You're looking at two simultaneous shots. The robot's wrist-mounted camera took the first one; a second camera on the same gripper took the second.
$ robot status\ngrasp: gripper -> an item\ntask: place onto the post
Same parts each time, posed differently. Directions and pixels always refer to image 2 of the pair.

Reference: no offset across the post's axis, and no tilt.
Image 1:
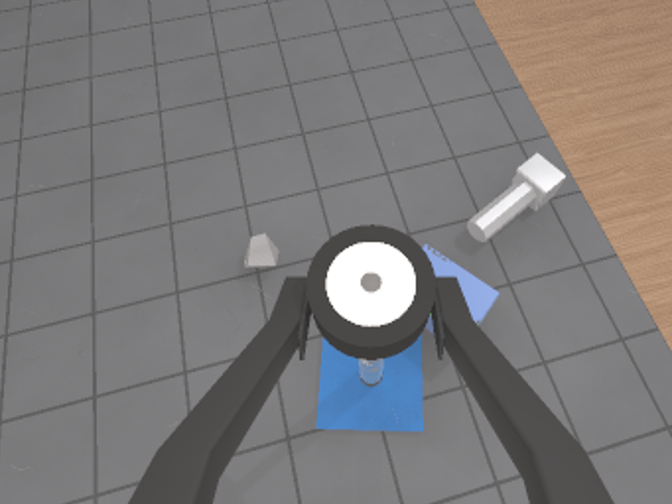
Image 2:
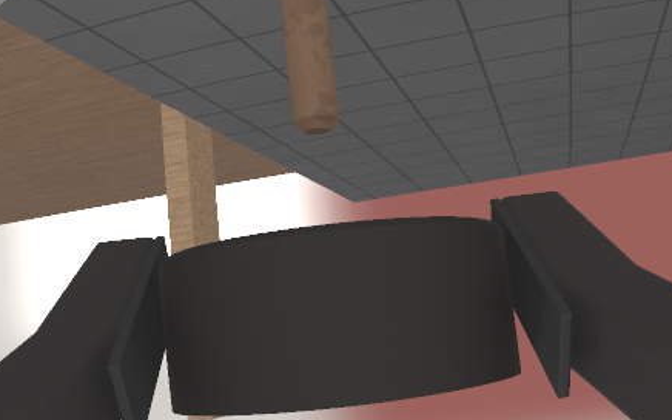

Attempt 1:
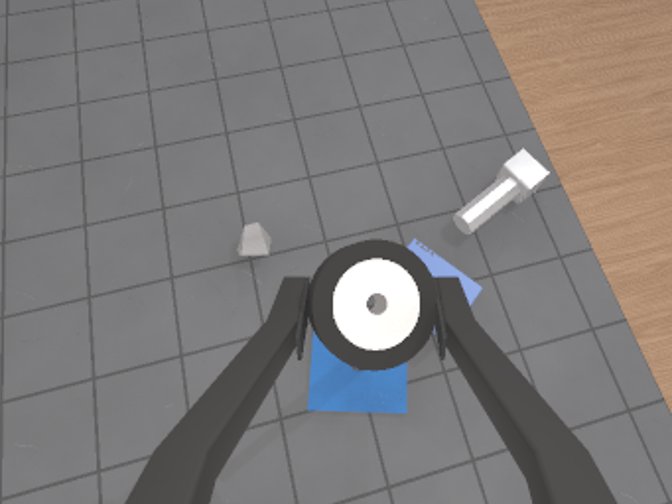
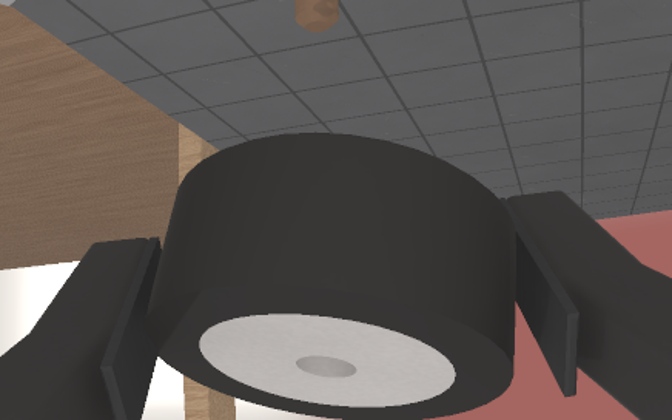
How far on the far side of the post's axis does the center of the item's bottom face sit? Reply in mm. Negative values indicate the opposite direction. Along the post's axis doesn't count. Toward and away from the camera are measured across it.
+0.5
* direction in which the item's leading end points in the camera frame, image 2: [0.11, -0.84, 0.53]
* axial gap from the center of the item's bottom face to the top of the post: 27.3 mm

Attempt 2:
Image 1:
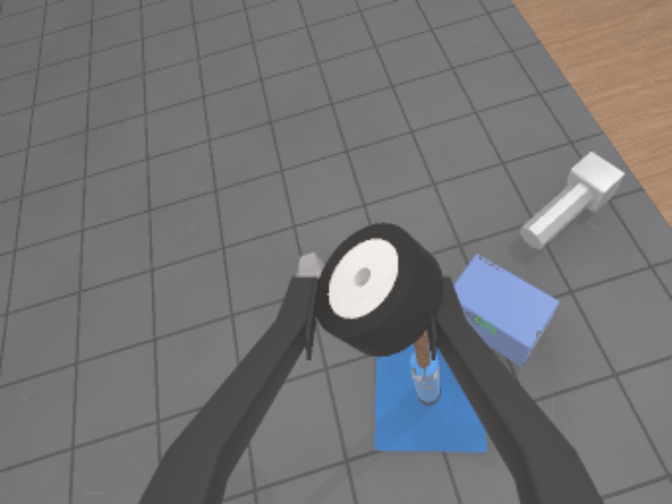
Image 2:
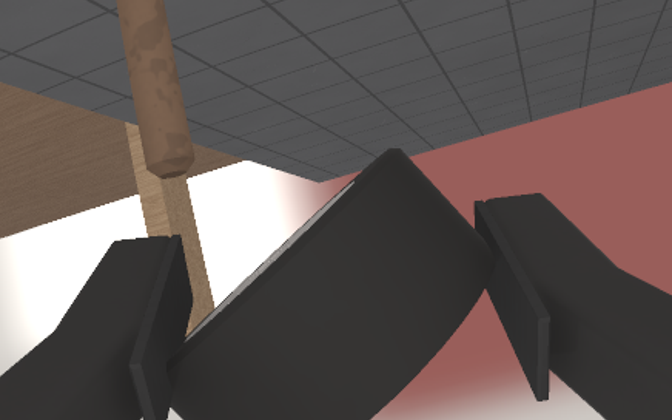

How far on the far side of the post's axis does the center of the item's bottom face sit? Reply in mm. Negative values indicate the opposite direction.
+5.6
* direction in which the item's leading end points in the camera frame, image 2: [-0.68, -0.73, -0.04]
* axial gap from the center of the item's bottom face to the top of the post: 11.7 mm

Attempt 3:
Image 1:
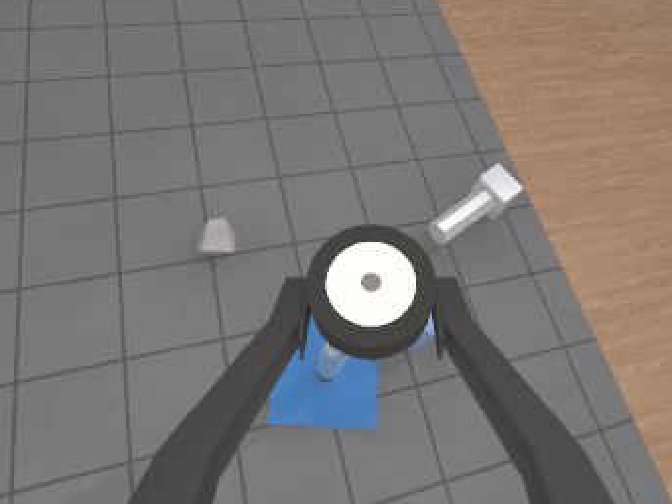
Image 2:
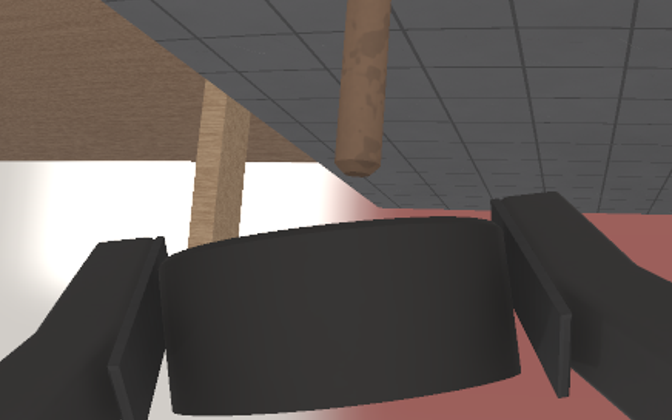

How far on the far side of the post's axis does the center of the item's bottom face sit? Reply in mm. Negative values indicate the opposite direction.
-1.5
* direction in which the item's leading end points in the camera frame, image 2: [-0.12, -0.98, 0.18]
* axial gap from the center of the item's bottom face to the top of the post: 9.5 mm
